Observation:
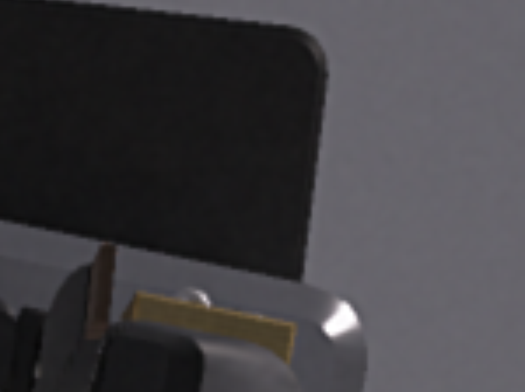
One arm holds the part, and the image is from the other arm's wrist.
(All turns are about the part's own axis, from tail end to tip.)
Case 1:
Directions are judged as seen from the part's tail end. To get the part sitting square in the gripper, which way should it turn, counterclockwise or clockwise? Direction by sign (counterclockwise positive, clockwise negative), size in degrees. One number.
5
